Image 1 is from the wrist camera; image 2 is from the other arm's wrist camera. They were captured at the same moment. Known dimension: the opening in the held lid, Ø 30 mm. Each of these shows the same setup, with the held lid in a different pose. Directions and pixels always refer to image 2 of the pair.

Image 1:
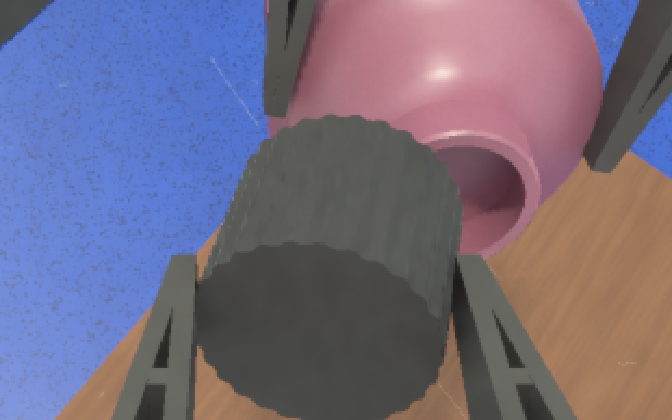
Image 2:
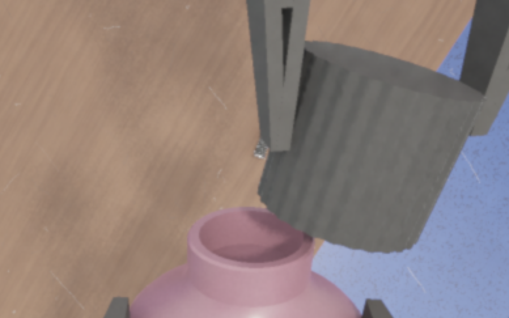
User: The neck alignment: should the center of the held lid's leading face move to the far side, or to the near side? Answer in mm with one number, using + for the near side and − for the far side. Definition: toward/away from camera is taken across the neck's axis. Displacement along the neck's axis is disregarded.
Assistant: 3.6
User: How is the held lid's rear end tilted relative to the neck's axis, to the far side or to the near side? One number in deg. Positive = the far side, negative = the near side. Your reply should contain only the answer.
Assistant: 6
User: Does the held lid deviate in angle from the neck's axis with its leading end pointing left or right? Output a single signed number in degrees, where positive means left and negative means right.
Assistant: 12
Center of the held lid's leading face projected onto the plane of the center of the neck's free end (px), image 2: [333, 234]
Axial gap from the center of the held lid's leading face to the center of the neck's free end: 5.5 mm

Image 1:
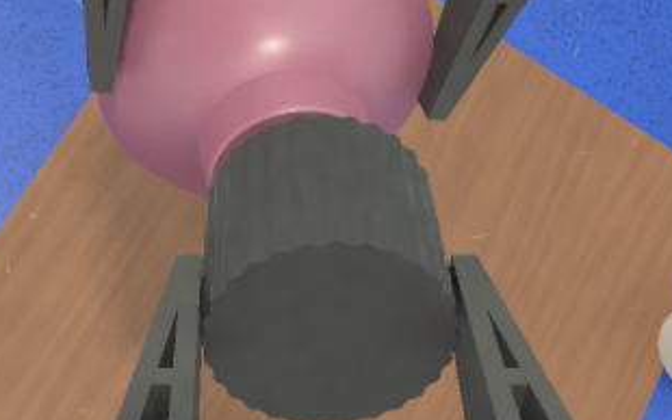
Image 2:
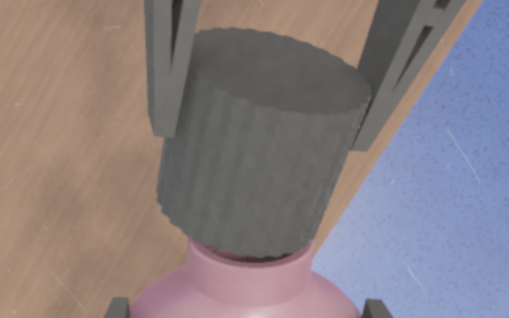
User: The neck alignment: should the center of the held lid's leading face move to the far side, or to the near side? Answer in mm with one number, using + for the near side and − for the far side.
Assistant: 0.3
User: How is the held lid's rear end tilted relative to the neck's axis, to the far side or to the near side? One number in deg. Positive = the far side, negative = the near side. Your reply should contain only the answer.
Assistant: -5
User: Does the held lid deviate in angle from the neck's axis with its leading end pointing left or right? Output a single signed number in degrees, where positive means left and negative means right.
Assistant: 11
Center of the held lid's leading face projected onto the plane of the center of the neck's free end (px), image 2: [236, 233]
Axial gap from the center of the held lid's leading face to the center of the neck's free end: 7.0 mm

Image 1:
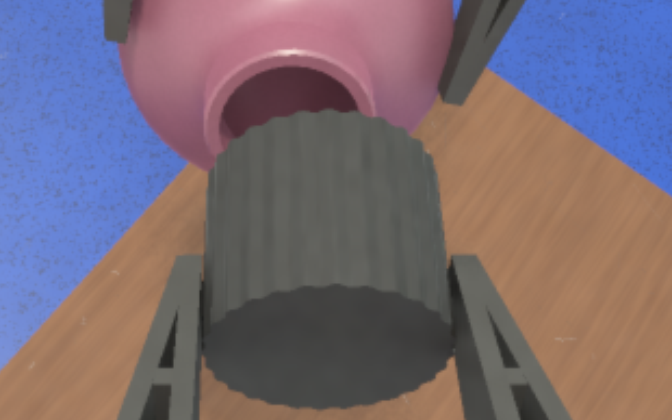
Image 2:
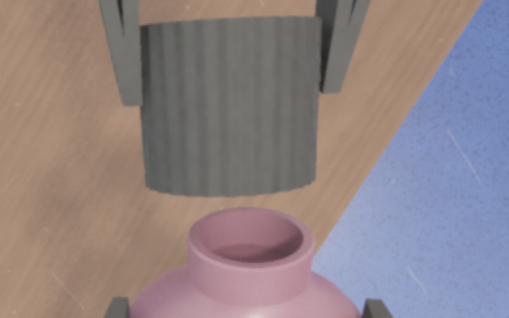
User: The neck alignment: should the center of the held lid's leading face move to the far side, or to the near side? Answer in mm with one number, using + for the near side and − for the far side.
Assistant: 1.7
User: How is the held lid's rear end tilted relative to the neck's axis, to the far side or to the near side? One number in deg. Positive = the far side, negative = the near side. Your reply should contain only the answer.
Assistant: 15
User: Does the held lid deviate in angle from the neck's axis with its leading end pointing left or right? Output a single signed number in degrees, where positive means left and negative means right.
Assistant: -4
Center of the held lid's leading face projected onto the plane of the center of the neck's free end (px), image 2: [227, 230]
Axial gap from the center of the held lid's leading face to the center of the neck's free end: 11.9 mm

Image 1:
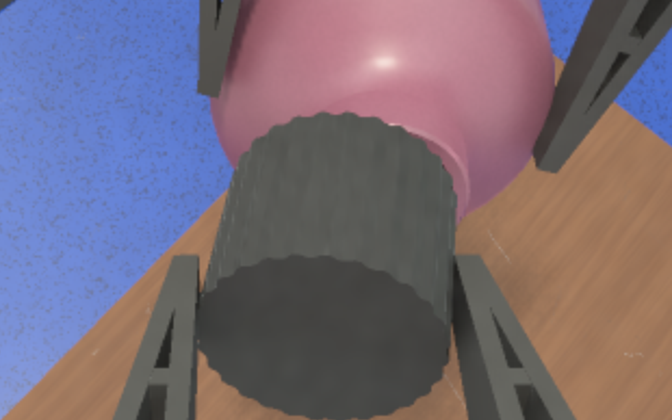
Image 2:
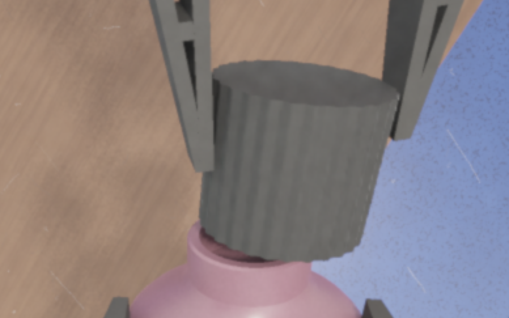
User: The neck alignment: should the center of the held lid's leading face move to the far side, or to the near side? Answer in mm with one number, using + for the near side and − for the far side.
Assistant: 1.2
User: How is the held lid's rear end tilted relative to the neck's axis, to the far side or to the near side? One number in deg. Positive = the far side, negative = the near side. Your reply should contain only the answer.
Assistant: 4
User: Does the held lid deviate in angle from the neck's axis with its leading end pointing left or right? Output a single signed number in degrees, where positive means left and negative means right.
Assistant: 4
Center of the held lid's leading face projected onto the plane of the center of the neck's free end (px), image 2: [278, 234]
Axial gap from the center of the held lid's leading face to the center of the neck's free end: 2.7 mm
